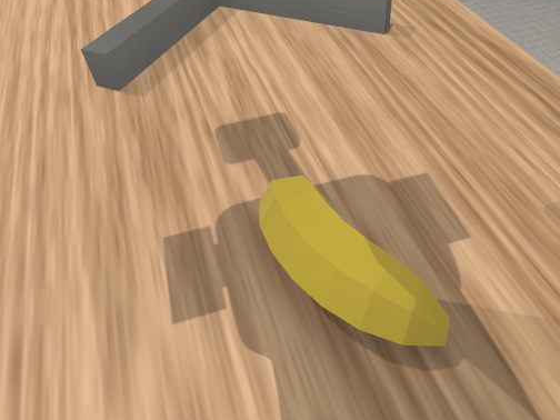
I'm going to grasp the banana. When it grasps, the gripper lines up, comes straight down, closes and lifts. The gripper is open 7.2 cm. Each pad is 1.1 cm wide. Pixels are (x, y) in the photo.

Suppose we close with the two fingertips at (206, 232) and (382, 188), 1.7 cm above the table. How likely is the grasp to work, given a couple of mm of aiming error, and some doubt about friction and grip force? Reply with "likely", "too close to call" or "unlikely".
too close to call
